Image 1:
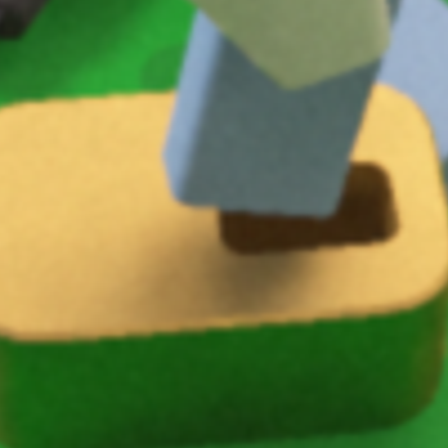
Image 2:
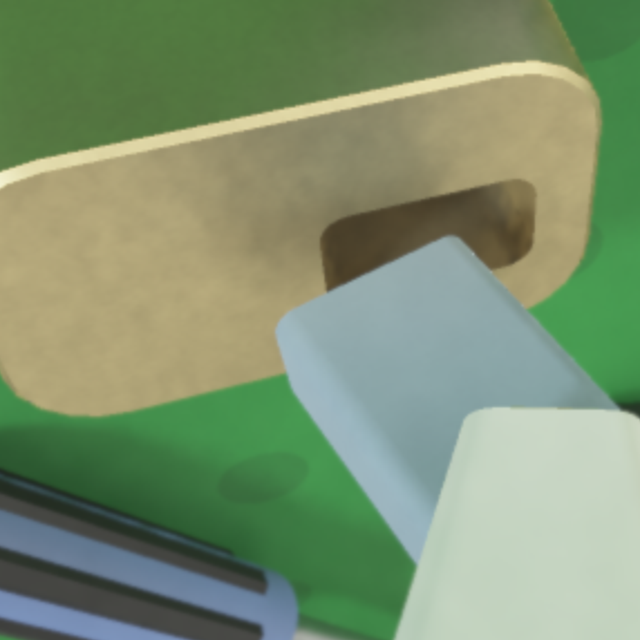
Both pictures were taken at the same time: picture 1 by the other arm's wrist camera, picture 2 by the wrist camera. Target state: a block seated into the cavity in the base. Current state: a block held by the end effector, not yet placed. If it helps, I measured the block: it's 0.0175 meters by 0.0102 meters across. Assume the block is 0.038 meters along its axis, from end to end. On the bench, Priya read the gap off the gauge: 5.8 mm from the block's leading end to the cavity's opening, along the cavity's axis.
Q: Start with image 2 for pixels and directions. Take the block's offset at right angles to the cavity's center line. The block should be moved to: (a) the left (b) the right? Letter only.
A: b

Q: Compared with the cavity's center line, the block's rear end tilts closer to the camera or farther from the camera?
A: Closer

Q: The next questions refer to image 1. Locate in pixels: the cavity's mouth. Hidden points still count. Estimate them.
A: (306, 207)

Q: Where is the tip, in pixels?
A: (248, 180)

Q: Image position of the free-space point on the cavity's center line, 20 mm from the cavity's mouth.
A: (311, 75)

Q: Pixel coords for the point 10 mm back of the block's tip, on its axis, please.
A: (270, 103)

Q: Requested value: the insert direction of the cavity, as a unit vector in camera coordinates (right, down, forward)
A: [-0.01, 0.58, 0.81]

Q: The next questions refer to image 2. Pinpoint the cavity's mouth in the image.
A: (430, 242)

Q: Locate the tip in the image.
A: (378, 316)

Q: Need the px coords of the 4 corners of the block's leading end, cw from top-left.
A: (270, 319), (461, 228), (474, 314), (296, 403)

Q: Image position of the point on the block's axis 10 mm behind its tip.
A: (437, 389)

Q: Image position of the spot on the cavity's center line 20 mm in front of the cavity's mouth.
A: (502, 431)

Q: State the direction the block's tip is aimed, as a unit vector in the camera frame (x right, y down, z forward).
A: [-0.54, -0.59, 0.60]

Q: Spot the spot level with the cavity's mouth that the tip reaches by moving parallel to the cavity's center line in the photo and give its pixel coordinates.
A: (360, 264)

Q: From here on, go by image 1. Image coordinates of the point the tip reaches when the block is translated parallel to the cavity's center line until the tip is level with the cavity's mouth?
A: (248, 217)

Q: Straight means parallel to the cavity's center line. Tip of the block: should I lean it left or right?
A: Right.
